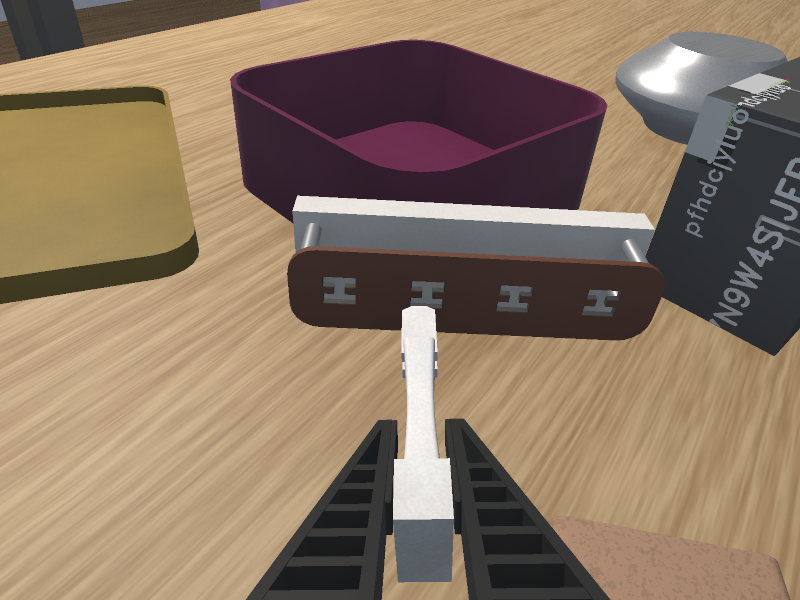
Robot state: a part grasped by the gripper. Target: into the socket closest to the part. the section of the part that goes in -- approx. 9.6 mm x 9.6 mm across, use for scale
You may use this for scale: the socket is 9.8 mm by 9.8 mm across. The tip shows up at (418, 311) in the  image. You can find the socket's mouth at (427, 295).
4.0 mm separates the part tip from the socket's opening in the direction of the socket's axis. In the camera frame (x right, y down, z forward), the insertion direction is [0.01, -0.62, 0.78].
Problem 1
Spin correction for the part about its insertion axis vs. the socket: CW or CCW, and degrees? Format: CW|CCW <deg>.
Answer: CW 5
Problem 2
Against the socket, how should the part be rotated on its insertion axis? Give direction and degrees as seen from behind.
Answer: Clockwise 5°
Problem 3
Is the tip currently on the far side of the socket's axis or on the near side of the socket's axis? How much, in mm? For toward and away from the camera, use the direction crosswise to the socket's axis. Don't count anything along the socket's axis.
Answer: 3.1 mm to the far side
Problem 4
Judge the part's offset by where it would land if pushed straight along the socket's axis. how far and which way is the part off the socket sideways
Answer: 2.8 mm left
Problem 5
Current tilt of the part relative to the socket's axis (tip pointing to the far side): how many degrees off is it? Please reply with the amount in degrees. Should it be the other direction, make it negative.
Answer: 0
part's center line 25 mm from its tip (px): (419, 370)
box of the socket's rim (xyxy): [410, 281, 444, 308]
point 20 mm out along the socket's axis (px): (429, 339)
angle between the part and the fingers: 26°
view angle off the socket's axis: 38°
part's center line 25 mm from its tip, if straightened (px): (419, 370)
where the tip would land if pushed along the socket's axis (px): (418, 303)
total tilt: 0°
